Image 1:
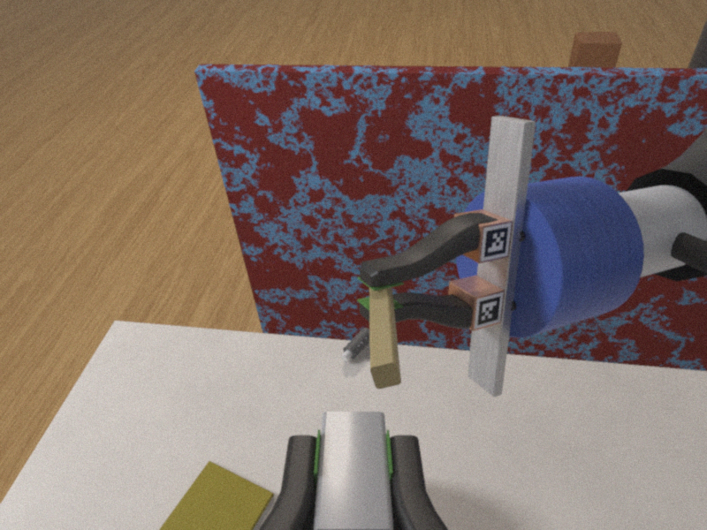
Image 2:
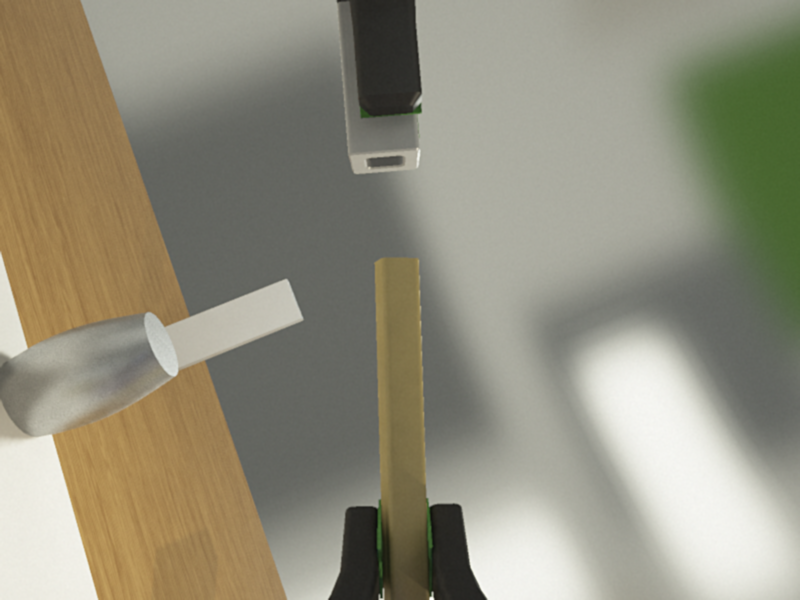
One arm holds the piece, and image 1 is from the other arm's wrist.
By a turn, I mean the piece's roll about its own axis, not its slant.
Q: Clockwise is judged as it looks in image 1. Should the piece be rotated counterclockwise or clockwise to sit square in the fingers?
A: clockwise
